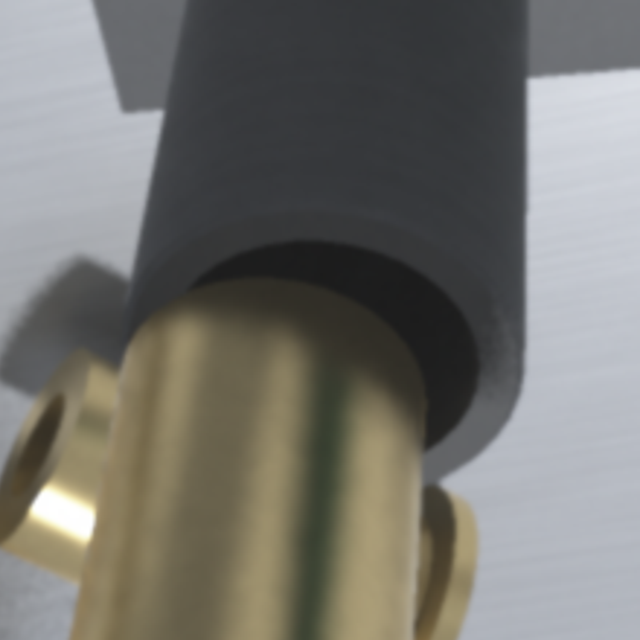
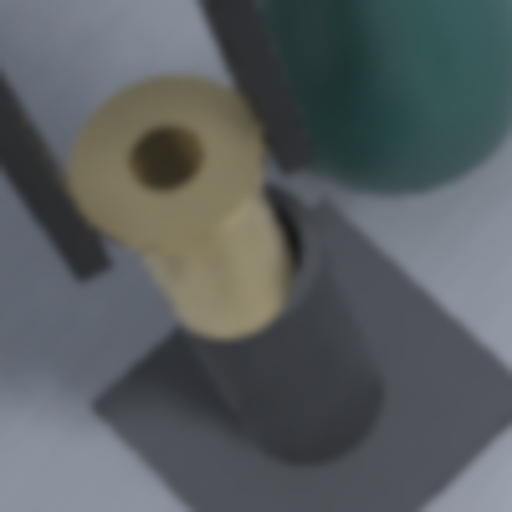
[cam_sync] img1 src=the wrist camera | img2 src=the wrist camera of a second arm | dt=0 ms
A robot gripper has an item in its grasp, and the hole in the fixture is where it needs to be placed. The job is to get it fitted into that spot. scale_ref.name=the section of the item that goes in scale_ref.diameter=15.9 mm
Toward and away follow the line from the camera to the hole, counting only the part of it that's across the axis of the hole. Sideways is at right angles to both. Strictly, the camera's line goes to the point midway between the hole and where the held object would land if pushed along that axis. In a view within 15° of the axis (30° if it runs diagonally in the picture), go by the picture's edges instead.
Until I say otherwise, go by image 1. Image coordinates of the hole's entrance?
[321, 361]

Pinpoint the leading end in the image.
[272, 393]

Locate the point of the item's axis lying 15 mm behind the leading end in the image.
[243, 630]

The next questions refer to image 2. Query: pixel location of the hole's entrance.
[238, 254]

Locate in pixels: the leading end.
[230, 278]

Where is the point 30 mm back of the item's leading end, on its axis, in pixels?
[172, 170]

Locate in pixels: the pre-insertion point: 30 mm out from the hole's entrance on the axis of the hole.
[182, 144]

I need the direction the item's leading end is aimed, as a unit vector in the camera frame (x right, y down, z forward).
[0.02, 0.46, 0.89]

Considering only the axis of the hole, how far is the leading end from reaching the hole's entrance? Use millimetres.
0 mm

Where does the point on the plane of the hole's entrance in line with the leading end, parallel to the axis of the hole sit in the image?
[230, 278]

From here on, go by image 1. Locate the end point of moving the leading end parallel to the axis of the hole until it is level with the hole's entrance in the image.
[273, 391]

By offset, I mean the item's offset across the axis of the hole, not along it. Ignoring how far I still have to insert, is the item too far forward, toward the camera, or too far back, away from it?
It's too far back.

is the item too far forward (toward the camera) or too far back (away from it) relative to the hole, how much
too far back, 3 mm

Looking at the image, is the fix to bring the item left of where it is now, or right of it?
The fix is to bring it right.

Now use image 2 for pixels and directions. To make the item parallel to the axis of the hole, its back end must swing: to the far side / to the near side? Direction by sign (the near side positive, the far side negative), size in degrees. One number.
0
